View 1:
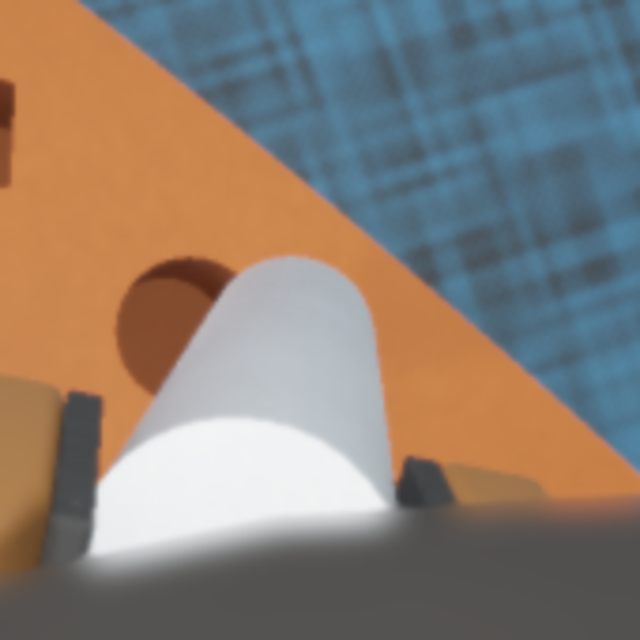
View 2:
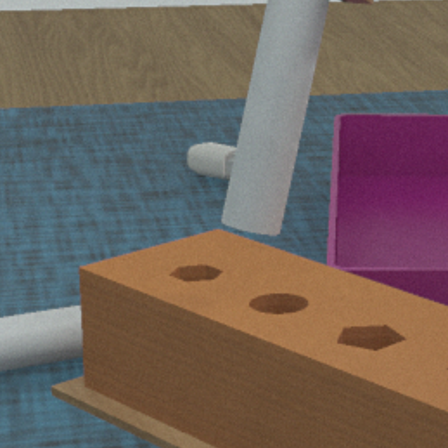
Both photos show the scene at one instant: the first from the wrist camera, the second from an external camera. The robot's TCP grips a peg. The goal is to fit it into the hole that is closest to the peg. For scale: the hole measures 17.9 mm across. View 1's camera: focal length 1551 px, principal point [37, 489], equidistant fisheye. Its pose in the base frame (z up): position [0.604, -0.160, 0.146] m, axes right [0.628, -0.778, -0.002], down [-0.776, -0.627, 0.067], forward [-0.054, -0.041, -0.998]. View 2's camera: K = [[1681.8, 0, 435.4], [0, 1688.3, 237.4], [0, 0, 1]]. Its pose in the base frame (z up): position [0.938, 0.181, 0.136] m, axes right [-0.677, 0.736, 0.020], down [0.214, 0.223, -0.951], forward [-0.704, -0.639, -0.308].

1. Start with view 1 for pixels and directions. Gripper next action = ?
Tilt the peg's rear end 11° right and 10° up in the image, pivoting on its tip. Shift the peg 8.5 mm left and 1.6 mm up in the image. Then guide it straight in.
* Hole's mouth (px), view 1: [190, 331]
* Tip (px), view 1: [291, 339]
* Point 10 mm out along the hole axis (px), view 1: [198, 328]
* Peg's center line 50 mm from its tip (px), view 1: [268, 440]
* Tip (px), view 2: [250, 227]
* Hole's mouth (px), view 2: [278, 303]
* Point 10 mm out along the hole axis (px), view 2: [278, 271]
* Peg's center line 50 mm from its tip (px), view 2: [285, 60]
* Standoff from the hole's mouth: 22.9 mm
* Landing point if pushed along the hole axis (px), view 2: [251, 300]
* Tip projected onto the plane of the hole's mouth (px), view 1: [260, 345]
